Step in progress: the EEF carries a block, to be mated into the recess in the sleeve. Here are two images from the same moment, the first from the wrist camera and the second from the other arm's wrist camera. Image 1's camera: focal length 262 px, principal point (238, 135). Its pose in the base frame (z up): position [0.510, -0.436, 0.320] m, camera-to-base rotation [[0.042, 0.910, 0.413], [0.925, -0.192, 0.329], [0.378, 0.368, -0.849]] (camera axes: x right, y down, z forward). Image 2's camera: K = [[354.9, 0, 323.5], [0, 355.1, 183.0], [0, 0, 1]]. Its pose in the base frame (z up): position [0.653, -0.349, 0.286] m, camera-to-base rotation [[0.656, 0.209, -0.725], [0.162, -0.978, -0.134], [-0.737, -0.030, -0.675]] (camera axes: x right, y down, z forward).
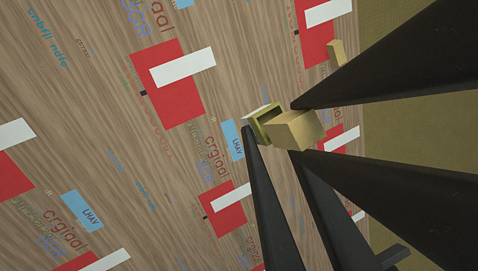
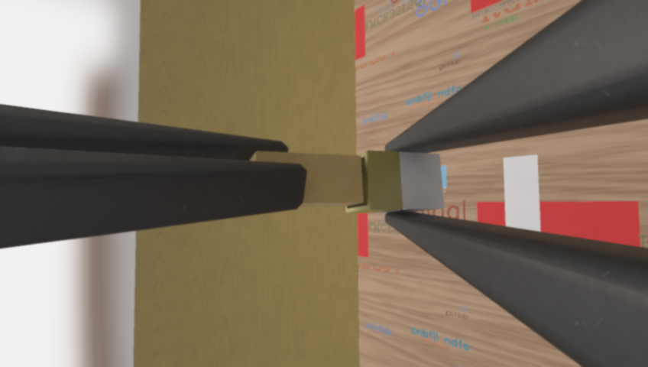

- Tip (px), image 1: (278, 129)
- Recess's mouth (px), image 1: (274, 123)
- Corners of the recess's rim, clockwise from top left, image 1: (256, 118), (279, 105), (291, 129), (268, 142)
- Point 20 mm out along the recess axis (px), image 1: (288, 123)
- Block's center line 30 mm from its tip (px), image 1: (303, 129)
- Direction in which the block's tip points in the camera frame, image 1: [-0.25, -0.03, 0.97]
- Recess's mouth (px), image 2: (355, 183)
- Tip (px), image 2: (352, 182)
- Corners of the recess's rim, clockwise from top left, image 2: (345, 165), (364, 155), (367, 205), (347, 208)
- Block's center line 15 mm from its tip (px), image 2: (310, 181)
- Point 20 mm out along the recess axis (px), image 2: (301, 183)
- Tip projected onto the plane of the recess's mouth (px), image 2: (360, 182)
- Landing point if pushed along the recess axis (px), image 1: (276, 129)
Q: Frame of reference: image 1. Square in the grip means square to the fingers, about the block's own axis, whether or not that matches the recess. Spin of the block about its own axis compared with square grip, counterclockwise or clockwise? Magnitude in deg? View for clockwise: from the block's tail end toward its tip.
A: Counterclockwise, 30°
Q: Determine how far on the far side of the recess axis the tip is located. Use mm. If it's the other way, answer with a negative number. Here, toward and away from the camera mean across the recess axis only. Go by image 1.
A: 2
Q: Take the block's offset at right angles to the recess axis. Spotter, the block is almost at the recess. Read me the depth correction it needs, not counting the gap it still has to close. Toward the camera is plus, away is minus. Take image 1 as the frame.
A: +2 mm
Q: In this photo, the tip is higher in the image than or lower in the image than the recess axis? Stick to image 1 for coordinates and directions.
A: Lower
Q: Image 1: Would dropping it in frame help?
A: No
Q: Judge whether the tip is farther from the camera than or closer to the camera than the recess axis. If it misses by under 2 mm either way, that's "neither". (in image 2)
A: Closer
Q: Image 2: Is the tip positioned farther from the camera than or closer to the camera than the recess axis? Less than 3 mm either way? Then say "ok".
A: Closer
